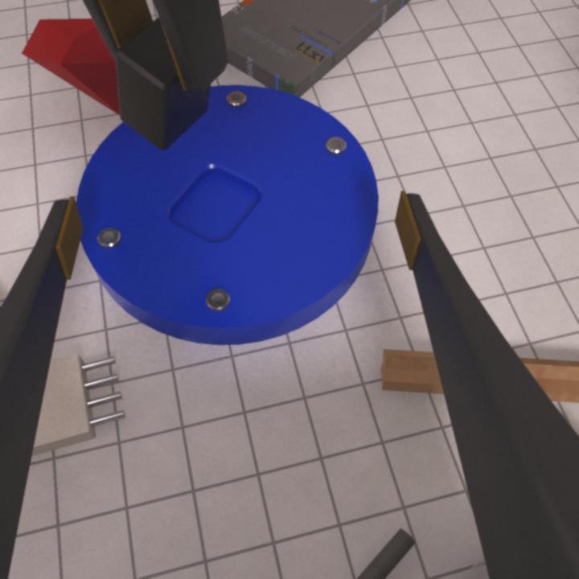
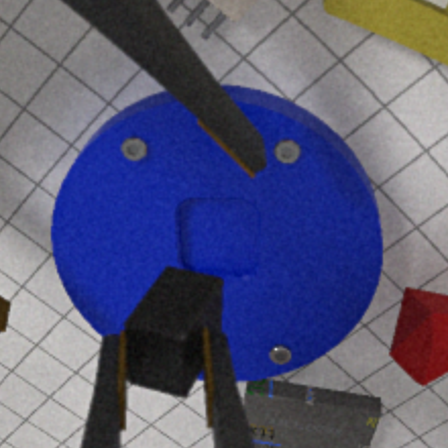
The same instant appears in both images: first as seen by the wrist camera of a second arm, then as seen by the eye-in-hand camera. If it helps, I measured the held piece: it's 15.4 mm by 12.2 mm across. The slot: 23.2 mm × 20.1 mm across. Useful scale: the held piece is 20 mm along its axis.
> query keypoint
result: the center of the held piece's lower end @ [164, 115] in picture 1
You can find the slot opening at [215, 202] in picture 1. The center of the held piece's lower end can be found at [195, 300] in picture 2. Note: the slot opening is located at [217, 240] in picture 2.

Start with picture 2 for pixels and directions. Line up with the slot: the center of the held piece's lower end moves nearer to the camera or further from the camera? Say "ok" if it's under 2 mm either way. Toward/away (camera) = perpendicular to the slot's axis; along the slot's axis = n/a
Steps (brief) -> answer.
Picture 2: leading end at [195, 300], slot at [217, 240]
Picture 1: leading end at [164, 115], slot at [215, 202]
Let g be the gap along the axis, d the offset away from picture 2's camera, and s the offset to the right in picture 2
s ≈ -2.2 mm
In picture 2 it looks 12.9 mm out along the axis: 0.52 g + 0.85 d + 0.01 s = 12.9
In picture 1 it looks -7.8 mm across the axis (right is positive): 0.81 d - 0.59 s = -7.8
Solving: g = 43.2 mm, d = -11.2 mm
Answer: further
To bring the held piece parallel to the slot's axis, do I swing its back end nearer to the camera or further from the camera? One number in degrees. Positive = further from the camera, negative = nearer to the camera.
-3
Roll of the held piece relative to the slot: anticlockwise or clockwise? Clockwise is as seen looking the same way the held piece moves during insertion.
clockwise
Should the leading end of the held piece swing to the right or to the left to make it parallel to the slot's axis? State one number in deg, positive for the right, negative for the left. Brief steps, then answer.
Leading end at [195, 300]
20 mm back along its center line: [155, 361]
If it were straight, that would be at [181, 364]
The difference has a component of 25.9 px to the left
At about 5.52 px/mm, that's 25.9 / 5.52 = 4.7 mm
Its back end leans asin(4.7 / 20) = 14° that way, so its leading end points to the right
Answer: -14
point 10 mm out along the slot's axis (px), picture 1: [211, 179]
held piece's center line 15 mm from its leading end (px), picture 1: [166, 67]
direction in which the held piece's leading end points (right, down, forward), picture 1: [-0.21, 0.35, 0.91]
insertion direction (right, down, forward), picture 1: [-0.01, 0.48, 0.88]
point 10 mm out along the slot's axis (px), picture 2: [213, 260]
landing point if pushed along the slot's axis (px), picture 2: [217, 200]
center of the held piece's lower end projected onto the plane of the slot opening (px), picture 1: [191, 229]
